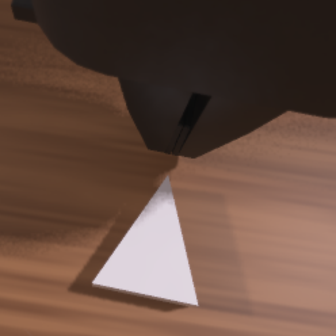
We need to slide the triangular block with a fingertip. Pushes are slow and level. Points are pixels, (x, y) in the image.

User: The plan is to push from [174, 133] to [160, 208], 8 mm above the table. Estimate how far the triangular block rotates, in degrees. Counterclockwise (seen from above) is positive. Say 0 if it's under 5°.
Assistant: 0
